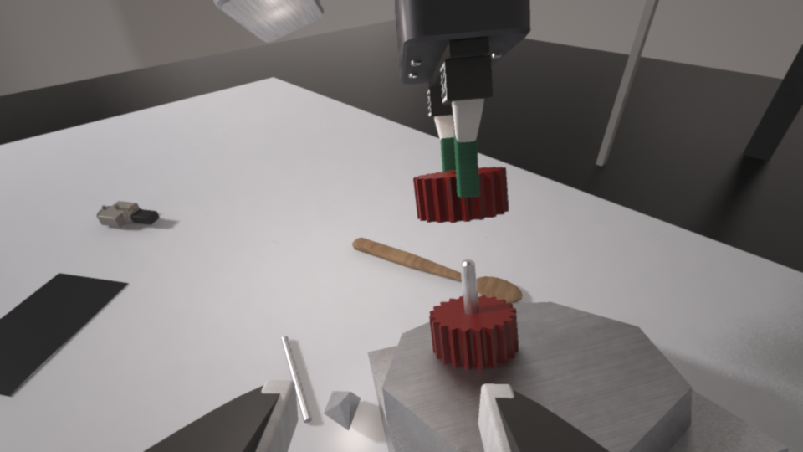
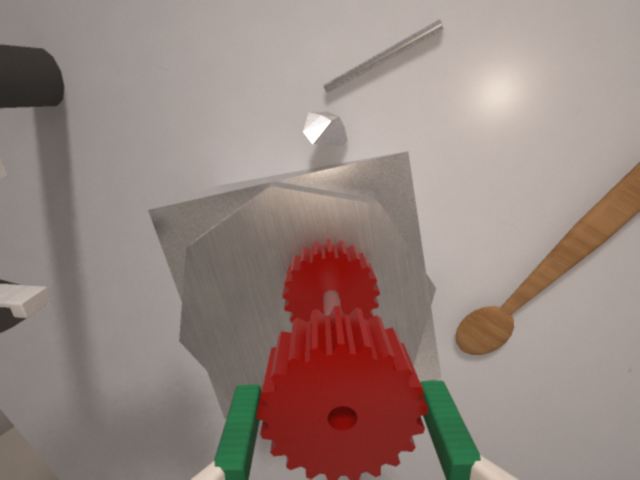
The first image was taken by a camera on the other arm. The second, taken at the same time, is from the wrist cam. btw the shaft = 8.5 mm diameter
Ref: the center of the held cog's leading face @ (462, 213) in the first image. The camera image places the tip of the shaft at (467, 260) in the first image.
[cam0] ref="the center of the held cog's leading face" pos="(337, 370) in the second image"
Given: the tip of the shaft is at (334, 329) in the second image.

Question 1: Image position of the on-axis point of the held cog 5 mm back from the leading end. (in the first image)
(461, 204)
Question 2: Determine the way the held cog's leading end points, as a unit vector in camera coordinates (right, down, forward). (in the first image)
[0.12, 0.97, 0.19]
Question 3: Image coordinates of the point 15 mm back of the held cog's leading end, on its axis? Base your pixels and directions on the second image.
(340, 399)
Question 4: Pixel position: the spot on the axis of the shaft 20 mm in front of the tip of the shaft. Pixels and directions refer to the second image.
(336, 356)
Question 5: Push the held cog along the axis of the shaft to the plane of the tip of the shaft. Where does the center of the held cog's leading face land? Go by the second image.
(334, 329)
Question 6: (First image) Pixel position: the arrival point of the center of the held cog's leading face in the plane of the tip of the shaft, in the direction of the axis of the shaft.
(466, 260)
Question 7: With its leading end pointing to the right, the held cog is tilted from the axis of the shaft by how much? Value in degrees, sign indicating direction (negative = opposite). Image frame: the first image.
0
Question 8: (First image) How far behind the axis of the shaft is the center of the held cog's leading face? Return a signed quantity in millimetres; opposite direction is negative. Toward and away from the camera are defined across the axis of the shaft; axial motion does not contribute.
-0.1
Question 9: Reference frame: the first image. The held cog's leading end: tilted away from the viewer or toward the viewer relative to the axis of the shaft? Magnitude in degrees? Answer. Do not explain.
0 degrees
